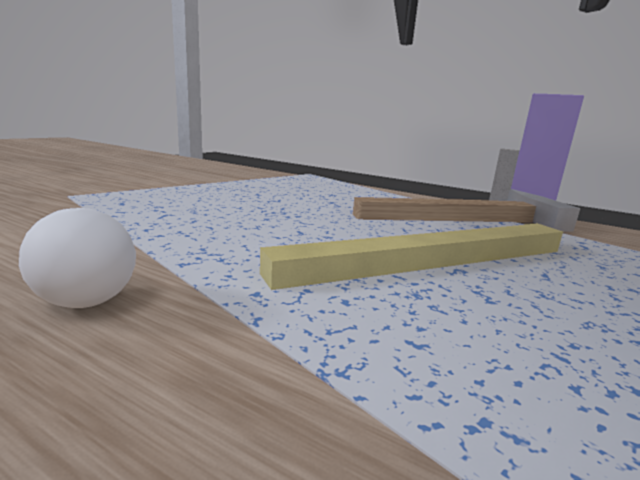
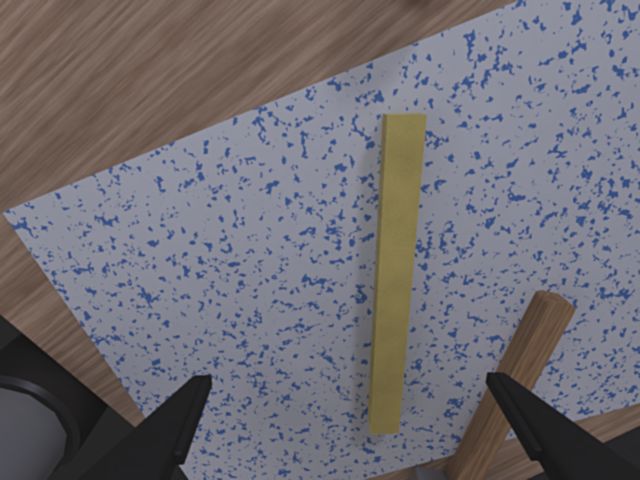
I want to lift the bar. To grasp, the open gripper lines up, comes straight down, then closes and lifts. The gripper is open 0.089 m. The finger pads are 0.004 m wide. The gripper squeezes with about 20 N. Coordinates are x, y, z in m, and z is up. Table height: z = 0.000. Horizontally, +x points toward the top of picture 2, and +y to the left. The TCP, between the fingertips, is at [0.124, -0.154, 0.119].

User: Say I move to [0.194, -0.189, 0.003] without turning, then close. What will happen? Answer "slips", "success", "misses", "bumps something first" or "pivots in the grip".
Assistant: success
